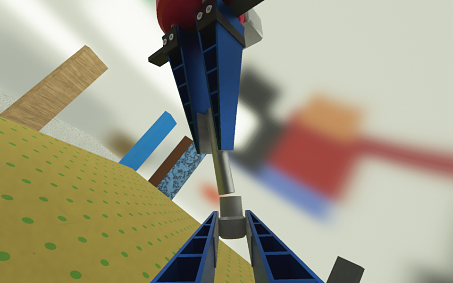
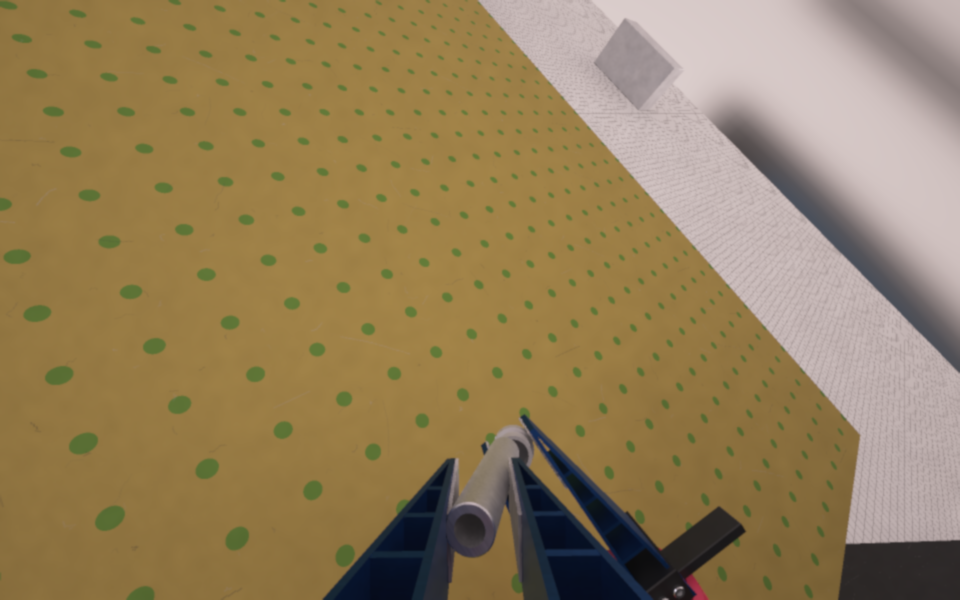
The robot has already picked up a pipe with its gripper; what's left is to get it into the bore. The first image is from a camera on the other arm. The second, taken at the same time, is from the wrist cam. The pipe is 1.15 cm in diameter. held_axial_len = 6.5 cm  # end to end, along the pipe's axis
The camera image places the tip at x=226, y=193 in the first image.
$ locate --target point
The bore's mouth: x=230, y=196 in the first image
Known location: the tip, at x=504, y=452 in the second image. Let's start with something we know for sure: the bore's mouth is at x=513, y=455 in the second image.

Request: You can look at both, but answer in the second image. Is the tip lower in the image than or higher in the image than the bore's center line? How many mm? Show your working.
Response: Tip at x=504, y=452, bore at x=513, y=455
Gap along the axis ≈ 2.3 mm
Pushed straight in, it lands at x=504, y=451
Its miss has a component of 3.9 px toward the top of the picture
Scale that way ≈ 2.71 px/mm
Offset = 3.9 / 2.71 = 1.4 mm
=> 1.4 mm higher

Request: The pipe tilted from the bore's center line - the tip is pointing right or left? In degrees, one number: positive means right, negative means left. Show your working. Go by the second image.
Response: Tip at x=504, y=452
50 mm back along its center line: x=481, y=503
If it were straight, that would be at x=500, y=490
The difference has a component of 19.3 px left
At about 3.86 px/mm, that's 19.3 / 3.86 = 5.0 mm
Its rear end leans asin(5.0 / 50) = 6° that way, so its tip points right
=> +6

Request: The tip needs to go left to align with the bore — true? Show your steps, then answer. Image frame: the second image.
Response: Tip at x=504, y=452, bore at x=513, y=455
Gap along the axis ≈ 2.3 mm
Pushed straight in, it lands at x=504, y=451
Its miss has a component of 9.3 px left
Scale that way ≈ 2.56 px/mm
Offset = 9.3 / 2.56 = 3.6 mm
=> no

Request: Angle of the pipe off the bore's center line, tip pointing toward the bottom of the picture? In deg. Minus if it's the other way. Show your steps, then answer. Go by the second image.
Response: Tip at x=504, y=452
50 mm back along its center line: x=481, y=503
If it were straight, that would be at x=500, y=490
The difference has a component of 13.7 px toward the bottom of the picture
At about 4.18 px/mm, that's 13.7 / 4.18 = 3.3 mm
Its rear end leans asin(3.3 / 50) = 4° that way, so its tip points toward the top of the picture
=> -4
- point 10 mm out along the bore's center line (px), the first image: x=229, y=181
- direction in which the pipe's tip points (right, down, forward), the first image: [0.18, 0.92, -0.34]
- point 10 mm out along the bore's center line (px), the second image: x=513, y=461
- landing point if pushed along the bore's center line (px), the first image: x=227, y=197
